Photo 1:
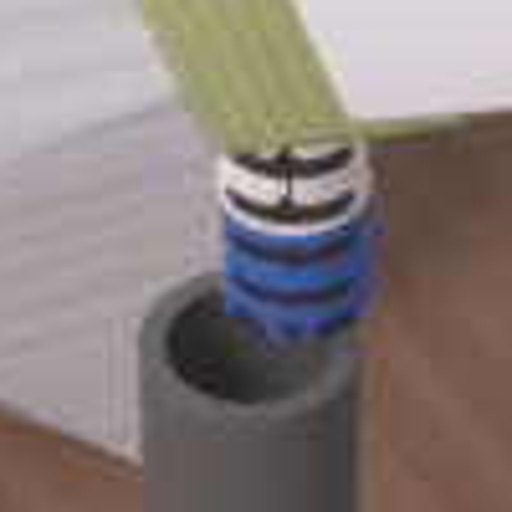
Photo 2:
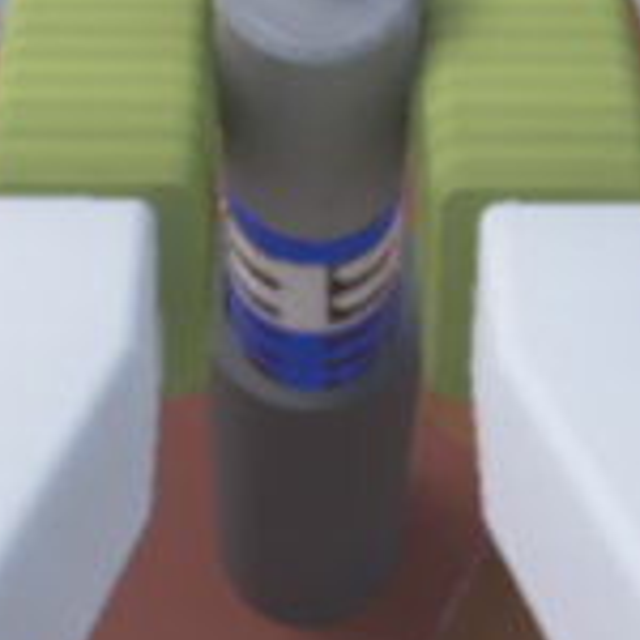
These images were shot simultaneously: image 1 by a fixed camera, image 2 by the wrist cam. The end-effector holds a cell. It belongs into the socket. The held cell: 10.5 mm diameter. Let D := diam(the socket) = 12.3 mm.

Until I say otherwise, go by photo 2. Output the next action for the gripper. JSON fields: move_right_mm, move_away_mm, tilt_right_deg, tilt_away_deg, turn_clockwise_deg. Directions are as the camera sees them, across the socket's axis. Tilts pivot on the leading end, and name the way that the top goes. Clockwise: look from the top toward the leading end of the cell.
{"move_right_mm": 0.1, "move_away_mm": 3.9, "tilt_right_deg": 0, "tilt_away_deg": -1, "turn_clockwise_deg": 0}

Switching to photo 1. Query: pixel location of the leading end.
(298,292)

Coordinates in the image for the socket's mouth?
(248,342)

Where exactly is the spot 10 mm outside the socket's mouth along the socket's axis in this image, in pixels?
(247,238)

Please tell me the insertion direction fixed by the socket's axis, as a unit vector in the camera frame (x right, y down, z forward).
[0.00, 0.82, 0.58]

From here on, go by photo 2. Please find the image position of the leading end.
(311,313)

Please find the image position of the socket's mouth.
(312,290)

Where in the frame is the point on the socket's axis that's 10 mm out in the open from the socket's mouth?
(314,232)

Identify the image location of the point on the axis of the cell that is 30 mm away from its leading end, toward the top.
(314,96)

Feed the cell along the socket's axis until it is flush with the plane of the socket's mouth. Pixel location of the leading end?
(310,347)

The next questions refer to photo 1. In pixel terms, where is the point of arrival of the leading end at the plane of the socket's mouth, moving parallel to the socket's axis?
(298,356)

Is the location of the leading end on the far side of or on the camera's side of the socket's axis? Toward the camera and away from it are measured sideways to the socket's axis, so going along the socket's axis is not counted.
camera's side

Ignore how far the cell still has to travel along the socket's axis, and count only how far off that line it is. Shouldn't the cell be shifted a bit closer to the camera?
No

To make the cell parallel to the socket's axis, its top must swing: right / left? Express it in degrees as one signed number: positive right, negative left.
1

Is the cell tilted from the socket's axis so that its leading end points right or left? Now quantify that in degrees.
right, 1°
